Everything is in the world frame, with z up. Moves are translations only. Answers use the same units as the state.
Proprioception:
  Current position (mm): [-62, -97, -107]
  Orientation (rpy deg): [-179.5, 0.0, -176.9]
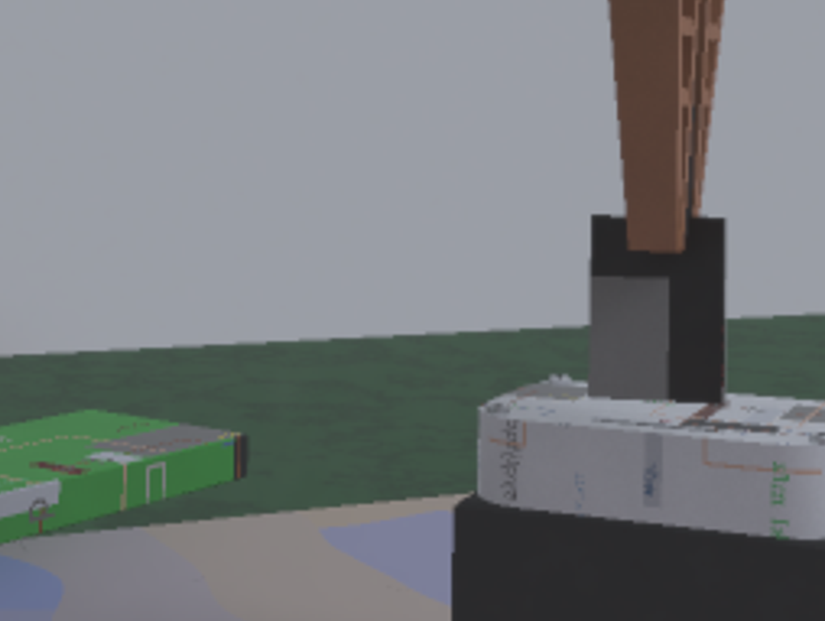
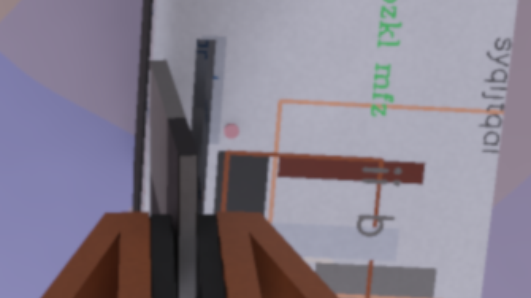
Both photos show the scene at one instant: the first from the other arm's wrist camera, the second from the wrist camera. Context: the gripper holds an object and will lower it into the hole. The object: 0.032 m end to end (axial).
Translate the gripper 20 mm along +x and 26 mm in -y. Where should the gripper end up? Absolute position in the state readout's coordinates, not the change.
[-42, -123, -107]

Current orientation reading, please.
[-179.5, 0.0, -176.9]
